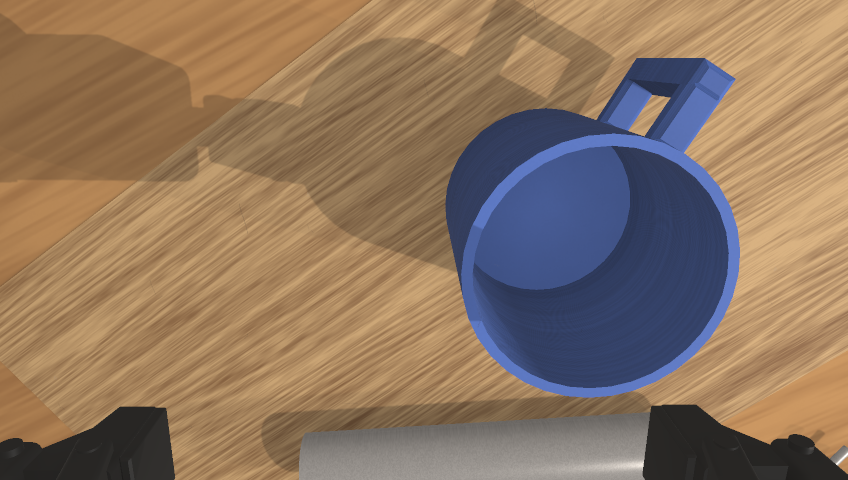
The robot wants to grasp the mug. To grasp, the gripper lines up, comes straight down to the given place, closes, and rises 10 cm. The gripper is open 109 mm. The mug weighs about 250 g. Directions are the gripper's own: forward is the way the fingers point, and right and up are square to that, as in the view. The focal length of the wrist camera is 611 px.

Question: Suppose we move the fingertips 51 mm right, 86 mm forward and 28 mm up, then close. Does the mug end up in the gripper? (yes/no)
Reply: yes

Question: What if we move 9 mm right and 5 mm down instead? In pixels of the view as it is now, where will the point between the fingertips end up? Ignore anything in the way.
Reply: (449, 459)

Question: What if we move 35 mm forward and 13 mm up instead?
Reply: (410, 325)

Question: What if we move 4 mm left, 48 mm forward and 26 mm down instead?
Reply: (397, 420)

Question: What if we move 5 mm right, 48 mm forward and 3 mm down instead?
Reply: (427, 354)
